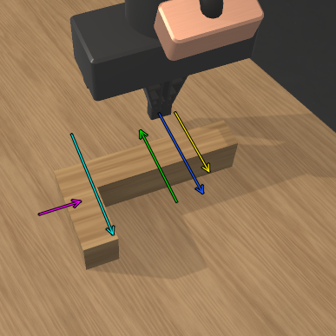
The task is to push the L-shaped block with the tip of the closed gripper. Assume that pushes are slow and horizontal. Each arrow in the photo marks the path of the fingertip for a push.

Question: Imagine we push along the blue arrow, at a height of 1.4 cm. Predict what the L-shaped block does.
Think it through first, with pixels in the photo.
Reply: The push goes from (159, 113) to (202, 193).
In the photo, it goes mostly down.
The center of mass is at (133, 182).
The push's line passes right of the center of mass.
Pushing down, right of the center of mass, turns it clockwise.
Answer: It slides, and turns clockwise by about 35° (seen from above).
